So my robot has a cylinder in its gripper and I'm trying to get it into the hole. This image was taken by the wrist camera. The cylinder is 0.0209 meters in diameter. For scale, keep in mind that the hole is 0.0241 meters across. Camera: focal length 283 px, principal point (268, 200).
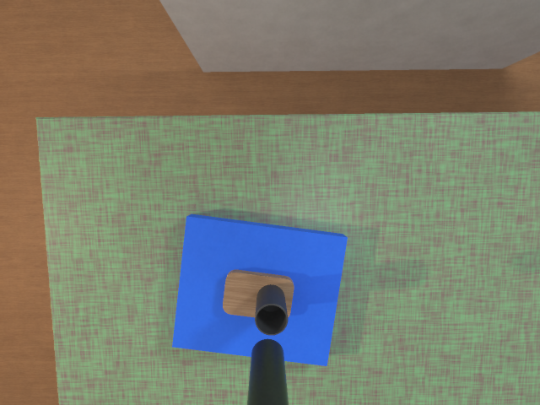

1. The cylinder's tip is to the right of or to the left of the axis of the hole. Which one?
left
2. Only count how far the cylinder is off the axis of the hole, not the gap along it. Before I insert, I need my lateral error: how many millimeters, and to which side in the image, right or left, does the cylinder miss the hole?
3.2 mm, left
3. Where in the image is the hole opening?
(271, 319)
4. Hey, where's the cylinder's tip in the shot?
(267, 352)
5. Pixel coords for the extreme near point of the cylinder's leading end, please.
(267, 340)
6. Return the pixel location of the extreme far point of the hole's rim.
(271, 334)
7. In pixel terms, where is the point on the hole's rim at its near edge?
(271, 305)
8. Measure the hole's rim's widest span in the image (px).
30 px
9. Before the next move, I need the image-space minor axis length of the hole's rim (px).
29 px
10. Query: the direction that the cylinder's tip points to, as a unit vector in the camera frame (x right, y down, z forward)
[0.00, -0.09, 1.00]
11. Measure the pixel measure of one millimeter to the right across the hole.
1.3
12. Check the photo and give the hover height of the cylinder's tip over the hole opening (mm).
42.1 mm
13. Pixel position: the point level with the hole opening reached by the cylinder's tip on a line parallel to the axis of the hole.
(267, 319)
